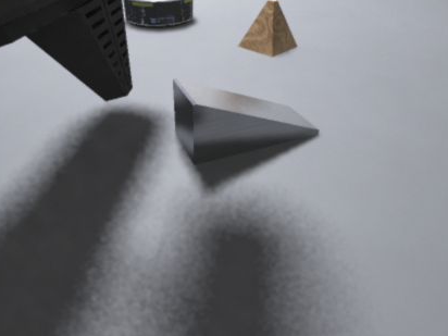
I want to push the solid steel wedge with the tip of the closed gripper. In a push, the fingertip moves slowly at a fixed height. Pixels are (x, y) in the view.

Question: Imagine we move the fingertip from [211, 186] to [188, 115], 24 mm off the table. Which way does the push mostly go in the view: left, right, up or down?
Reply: up

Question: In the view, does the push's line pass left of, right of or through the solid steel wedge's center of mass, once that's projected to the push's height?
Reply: Left of it

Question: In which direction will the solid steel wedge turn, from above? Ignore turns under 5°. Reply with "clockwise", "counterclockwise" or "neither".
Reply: clockwise
